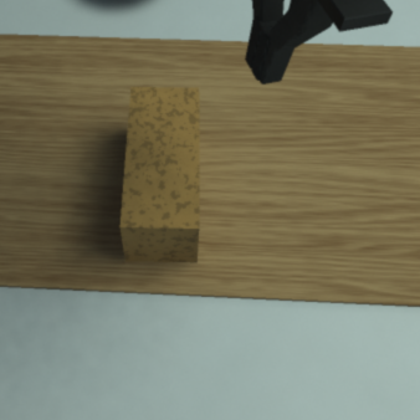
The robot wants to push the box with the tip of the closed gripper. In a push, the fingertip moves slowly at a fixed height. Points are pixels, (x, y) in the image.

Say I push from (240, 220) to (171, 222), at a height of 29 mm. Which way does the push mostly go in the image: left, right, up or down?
left

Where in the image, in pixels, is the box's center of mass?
(163, 172)

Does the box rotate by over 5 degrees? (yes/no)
yes
